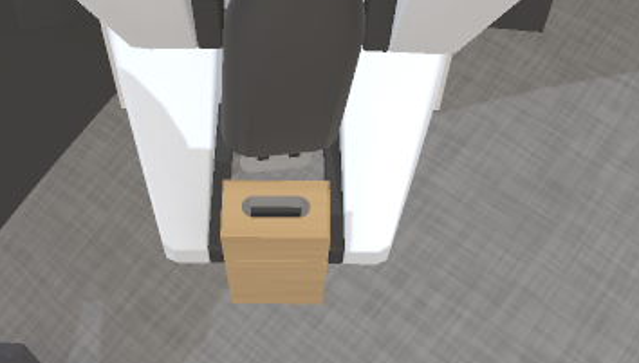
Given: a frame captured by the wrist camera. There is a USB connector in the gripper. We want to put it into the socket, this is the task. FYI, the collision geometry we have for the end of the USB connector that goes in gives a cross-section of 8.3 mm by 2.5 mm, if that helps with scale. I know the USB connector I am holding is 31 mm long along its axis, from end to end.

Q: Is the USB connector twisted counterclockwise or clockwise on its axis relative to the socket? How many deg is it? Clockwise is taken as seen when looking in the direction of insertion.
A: Counterclockwise, 10°

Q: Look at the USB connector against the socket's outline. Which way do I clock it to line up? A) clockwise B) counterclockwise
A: A

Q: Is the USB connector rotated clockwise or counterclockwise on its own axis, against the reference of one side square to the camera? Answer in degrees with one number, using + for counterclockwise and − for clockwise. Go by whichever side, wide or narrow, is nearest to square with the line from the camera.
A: 17

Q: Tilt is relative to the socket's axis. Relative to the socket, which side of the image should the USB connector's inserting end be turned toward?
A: Right

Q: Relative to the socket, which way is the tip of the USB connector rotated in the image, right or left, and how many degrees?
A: Left, 5 degrees
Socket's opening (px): [275, 206]
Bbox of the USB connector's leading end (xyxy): [240, 150, 309, 173]
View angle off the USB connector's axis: 32°
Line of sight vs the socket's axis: 28°
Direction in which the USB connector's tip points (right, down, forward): [-0.05, 0.32, 0.95]
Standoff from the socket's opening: 11.3 mm
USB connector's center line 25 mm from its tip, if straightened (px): [271, 19]
